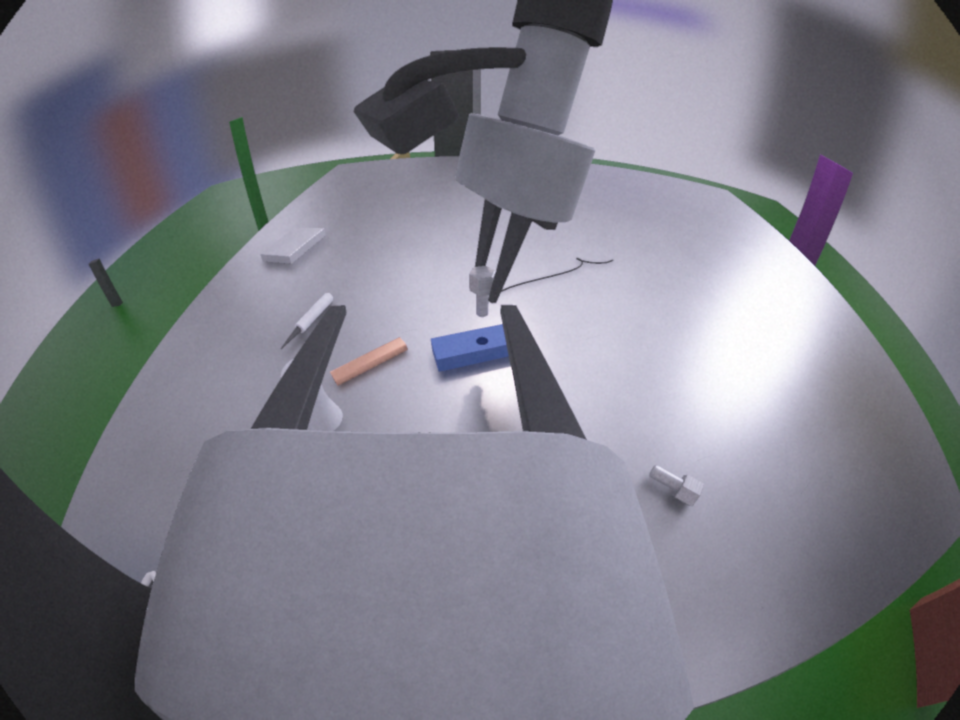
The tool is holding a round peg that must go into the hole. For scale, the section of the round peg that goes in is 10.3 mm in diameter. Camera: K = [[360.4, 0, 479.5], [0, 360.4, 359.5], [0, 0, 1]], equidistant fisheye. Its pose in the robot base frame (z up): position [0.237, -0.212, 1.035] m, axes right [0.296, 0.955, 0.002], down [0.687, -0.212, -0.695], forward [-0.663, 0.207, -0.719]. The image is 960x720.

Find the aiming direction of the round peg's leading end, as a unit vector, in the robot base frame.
[0.03, -0.01, -1.00]
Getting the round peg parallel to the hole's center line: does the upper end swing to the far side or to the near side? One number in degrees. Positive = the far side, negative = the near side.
-2
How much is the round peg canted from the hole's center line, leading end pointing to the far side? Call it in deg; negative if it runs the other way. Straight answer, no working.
-2
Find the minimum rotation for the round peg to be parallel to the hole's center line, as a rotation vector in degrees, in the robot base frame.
[0, 2, 0]
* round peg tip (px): (482, 314)
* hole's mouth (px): (482, 340)
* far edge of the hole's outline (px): (482, 336)
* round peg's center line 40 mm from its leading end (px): (482, 272)
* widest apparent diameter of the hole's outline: 12 px
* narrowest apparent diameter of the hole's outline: 8 px
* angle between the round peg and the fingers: 14°
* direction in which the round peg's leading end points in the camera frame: [0.00, 0.71, 0.70]
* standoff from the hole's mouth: 29 mm
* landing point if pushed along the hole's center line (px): (482, 340)
